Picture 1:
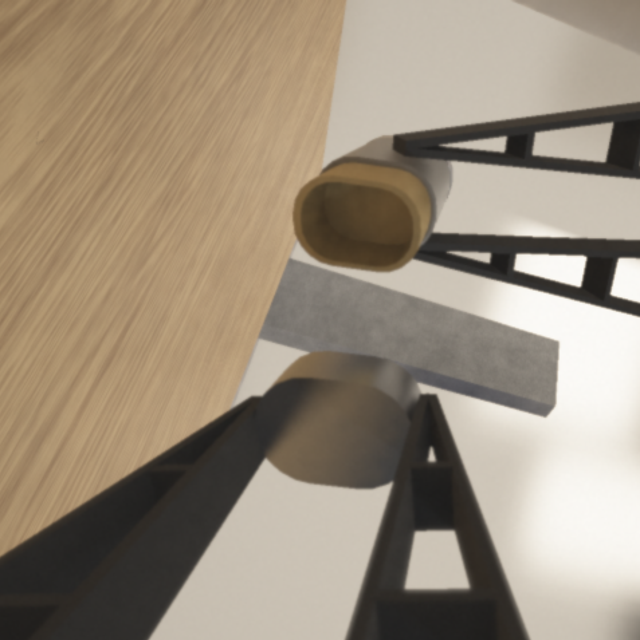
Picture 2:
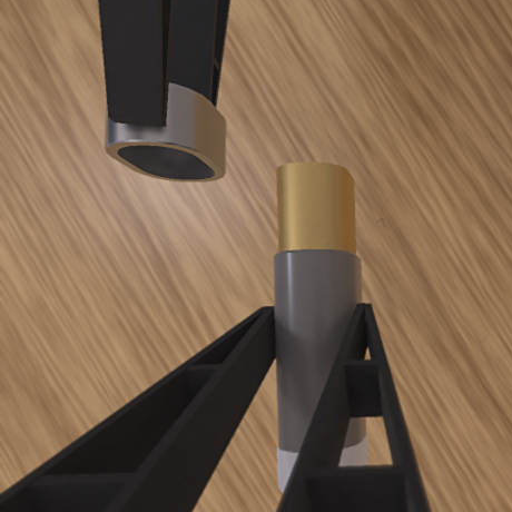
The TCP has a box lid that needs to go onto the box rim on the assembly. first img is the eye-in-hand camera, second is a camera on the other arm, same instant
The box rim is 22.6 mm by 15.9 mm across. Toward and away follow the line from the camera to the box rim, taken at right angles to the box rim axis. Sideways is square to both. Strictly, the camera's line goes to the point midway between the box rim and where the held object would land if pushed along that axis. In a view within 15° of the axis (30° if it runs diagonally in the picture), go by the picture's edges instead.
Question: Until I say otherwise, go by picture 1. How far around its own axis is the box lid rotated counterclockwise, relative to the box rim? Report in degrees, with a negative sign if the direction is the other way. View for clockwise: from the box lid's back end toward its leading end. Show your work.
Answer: Across its leading end, its midline runs from (280, 395) to (424, 412)
Matched to the box rim, that would run from (280, 393) to (424, 414)
So it's rolled about 2° counterclockwise
Answer: 2

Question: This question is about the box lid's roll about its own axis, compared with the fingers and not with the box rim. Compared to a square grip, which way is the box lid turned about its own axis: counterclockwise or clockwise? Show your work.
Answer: Across its leading end, its midline runs from (280, 395) to (424, 412)
Square in the fingers, that would run from (281, 403) to (424, 404)
So it's rolled about 7° clockwise
Answer: clockwise

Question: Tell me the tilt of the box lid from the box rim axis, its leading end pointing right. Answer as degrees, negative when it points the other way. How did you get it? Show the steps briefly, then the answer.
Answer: Leading end at (352, 404)
10 mm back along its center line: (338, 427)
If it were straight, that would be at (341, 428)
The difference has a component of 2.9 px left
At about 5.59 px/mm, that's 2.9 / 5.59 = 0.5 mm
Its back end leans asin(0.5 / 10) = 3° that way, so its leading end points right
Answer: 3

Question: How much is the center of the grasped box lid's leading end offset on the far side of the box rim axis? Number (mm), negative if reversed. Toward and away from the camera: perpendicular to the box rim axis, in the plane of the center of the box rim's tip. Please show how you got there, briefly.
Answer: Picture 1: leading end at (352, 404), box rim at (357, 225)
Picture 2: leading end at (169, 164), box rim at (317, 176)
Let g be the gap along the axis, d the offset away from picture 1's camera, and s the offset to the right in picture 1
s ≈ 15.7 mm
In picture 1 it looks 25.6 mm out along the axis: 0.28 g + 0.93 d - 0.22 s = 25.6
In picture 2 it looks 1.8 mm out along the axis: 0.97 g - 0.16 d + 0.2 s = 1.8
Solving: g = 3.6 mm, d = 30.2 mm
Answer: 30.2
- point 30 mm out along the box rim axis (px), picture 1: (314, 270)
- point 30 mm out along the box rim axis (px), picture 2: (313, 48)
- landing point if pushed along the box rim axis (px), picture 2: (169, 179)
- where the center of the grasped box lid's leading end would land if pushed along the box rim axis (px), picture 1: (355, 396)
